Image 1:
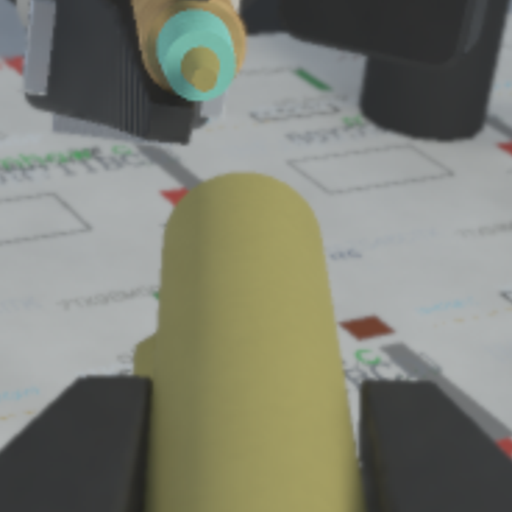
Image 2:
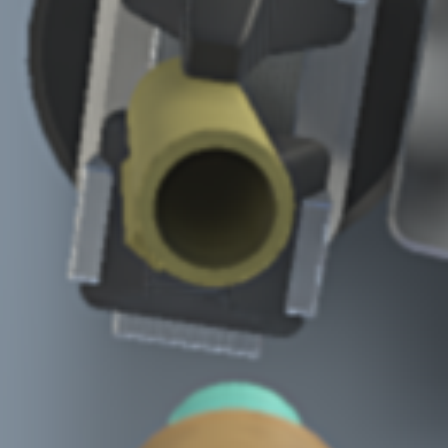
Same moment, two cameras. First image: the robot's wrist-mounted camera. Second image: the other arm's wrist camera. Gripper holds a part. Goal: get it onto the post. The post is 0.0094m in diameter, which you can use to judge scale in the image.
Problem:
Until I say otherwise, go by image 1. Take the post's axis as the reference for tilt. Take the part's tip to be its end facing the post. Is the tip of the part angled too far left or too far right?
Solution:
Too far right
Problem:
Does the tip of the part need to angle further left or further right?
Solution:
Further left
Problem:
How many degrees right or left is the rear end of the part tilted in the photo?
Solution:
5° left.
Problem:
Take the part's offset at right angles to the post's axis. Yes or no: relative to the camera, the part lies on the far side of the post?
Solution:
Yes
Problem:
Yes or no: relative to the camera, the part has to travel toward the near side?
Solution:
Yes
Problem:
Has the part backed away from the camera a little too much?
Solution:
Yes
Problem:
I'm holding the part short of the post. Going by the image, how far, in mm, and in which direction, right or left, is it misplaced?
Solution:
1 mm, left
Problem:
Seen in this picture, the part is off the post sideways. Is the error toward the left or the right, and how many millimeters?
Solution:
Toward the left, 1 mm
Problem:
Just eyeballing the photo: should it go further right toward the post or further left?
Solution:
It should go further right.
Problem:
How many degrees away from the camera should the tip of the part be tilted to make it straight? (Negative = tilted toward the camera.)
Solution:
2°
